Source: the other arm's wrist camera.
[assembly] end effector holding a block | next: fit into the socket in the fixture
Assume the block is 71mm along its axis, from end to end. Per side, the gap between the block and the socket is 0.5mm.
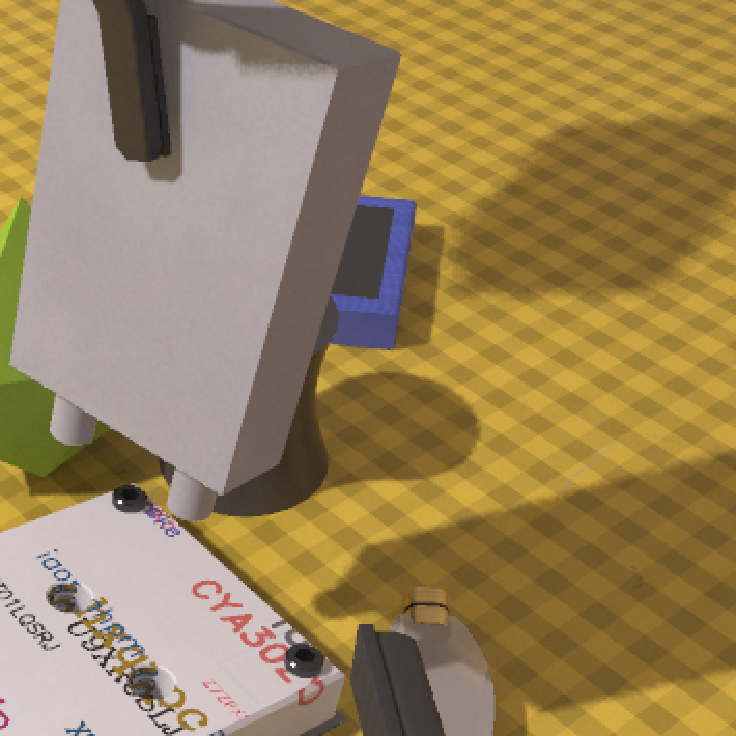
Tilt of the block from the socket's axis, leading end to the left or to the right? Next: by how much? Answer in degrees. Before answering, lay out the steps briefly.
Leading end at (128, 472)
50 mm back along its center line: (194, 166)
If it were straight, that would be at (165, 172)
The difference has a component of 28.9 px to the right
At about 7.42 px/mm, that's 28.9 / 7.42 = 3.9 mm
Its tail end leans asin(3.9 / 50) = 4° that way, so its leading end points to the left
Answer: left, 4°
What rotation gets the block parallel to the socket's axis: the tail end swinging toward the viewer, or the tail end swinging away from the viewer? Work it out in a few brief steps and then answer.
If it were straight, the block would be seen about 53° from end-on
It's seen about 57° from end-on
Its tail end leans 57 - 53 = 4° away from the viewer, so its leading end points toward the viewer
Answer: toward
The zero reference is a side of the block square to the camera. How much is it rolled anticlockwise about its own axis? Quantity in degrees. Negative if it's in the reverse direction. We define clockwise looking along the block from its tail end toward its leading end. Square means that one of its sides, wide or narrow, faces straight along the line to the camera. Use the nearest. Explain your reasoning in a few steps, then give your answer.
Across its leading end, its midline runs from (55, 426) to (206, 521)
Square to the camera, that would run from (30, 450) to (226, 493)
So it's rolled about 34° clockwise
Answer: -34
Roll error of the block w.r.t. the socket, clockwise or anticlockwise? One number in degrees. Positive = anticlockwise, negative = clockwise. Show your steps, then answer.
Across its leading end, its midline runs from (55, 426) to (206, 521)
Matched to the socket, that would run from (72, 420) to (190, 527)
So it's rolled about 13° anticlockwise
Answer: 13
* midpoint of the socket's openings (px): (109, 637)
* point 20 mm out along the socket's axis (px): (119, 551)
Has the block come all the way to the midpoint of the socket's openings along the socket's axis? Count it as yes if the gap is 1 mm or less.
no
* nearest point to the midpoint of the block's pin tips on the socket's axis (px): (129, 473)
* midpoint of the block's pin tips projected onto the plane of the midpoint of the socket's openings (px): (108, 636)
